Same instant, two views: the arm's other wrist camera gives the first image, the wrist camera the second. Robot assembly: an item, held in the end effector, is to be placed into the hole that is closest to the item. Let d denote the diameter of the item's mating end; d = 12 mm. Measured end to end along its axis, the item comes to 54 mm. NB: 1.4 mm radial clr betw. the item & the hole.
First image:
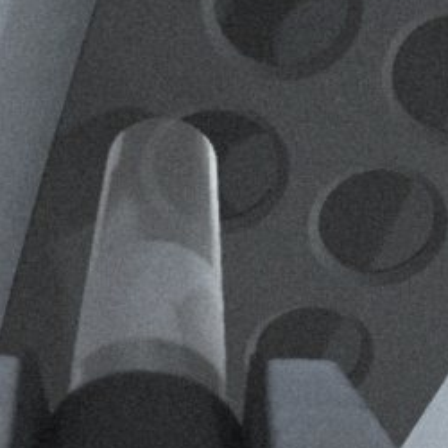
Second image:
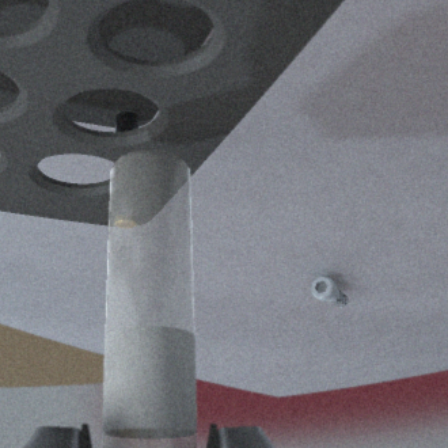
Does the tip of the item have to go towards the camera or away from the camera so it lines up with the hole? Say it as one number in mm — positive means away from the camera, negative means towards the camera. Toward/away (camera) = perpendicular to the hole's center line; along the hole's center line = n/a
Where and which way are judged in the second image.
-4
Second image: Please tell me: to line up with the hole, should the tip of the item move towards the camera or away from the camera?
towards
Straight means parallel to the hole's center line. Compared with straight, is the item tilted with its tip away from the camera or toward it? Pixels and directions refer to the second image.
It's tilted with its tip away from the camera.
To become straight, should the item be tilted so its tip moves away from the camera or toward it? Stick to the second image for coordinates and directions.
It should be tilted so its tip moves toward the camera.
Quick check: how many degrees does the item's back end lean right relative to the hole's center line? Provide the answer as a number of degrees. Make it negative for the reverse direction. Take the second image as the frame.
0
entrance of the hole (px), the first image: [215, 170]
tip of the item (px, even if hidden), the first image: [162, 162]
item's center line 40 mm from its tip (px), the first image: [147, 402]
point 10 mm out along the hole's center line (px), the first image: [216, 207]
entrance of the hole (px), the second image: [110, 119]
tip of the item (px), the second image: [150, 167]
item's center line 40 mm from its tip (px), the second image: [149, 436]
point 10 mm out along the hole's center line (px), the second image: [108, 180]
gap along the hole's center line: 6 mm
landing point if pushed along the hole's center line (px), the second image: [150, 131]
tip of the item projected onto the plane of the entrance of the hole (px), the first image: [163, 140]
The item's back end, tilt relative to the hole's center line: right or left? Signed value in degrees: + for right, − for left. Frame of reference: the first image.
0
